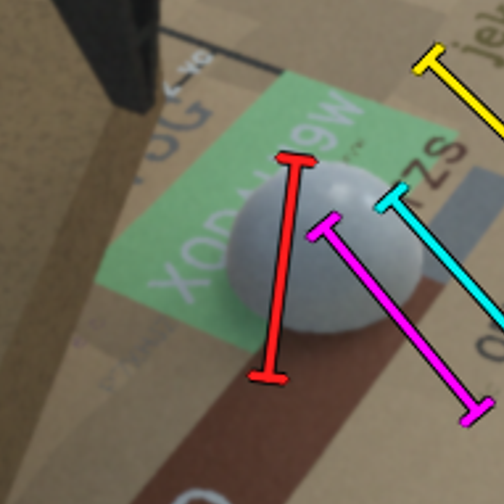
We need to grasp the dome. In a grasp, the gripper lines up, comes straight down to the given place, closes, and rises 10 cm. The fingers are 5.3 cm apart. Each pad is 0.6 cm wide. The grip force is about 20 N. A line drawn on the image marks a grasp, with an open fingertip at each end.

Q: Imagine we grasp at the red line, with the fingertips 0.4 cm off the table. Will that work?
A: Yes
